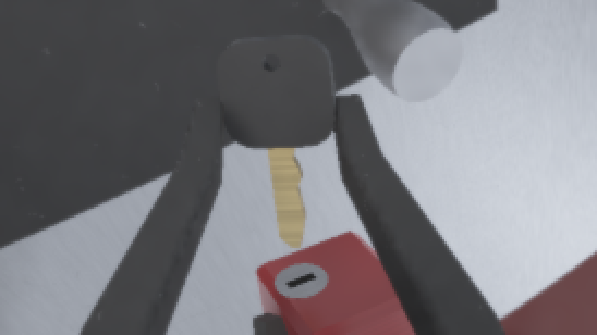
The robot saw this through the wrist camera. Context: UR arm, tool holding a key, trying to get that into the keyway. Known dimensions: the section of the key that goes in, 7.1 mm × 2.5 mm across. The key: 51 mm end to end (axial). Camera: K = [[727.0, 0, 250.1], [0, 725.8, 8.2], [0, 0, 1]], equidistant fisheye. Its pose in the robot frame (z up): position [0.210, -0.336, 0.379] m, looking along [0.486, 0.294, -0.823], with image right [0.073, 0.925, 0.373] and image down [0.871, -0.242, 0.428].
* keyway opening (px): [301, 280]
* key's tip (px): [296, 245]
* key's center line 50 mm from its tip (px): [270, 44]
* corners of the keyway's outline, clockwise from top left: [285, 282], [312, 272], [317, 278], [290, 289]
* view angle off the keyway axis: 49°
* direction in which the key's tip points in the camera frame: [0.13, 0.97, 0.21]
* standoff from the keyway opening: 12 mm
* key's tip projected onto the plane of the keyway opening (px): [301, 280]
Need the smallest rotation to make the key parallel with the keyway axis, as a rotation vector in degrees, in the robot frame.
[-1, 7, 3]
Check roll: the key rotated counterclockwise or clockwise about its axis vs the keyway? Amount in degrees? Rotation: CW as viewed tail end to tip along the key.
Unclear from this view: somewhere between 49° clockwise and 22° clockwise. I'd look again from closer, or from another side.
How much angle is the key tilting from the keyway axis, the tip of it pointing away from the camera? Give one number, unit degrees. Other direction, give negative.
-8
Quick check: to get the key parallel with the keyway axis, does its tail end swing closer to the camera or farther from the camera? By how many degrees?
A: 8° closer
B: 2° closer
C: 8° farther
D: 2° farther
A
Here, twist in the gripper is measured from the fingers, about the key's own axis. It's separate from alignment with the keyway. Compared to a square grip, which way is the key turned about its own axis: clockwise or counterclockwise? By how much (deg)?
Can't tell exactly from this view: probably between 30° clockwise and 2° clockwise. I'd look again from closer, or from another side.
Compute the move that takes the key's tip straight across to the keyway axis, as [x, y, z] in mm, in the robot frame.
[0.0, 0.0, 0.0]
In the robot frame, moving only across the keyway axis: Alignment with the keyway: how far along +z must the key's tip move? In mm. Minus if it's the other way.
0
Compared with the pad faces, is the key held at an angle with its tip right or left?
right
